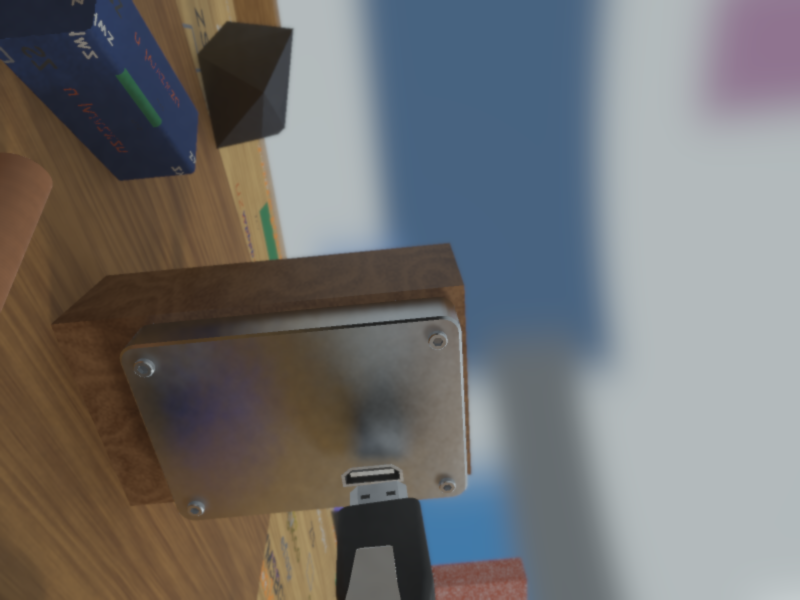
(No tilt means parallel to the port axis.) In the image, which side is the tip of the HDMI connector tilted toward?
Left
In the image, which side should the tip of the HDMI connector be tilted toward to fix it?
Right
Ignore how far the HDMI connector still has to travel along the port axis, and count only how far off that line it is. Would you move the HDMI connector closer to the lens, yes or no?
No
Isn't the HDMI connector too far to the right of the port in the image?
Yes
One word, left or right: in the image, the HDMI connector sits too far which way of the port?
right
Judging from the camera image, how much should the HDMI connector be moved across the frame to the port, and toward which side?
1.6 mm toward the left
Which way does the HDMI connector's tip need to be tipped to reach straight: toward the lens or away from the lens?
Toward the lens, by 4°.
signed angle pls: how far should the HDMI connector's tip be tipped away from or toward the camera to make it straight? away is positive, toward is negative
-4°
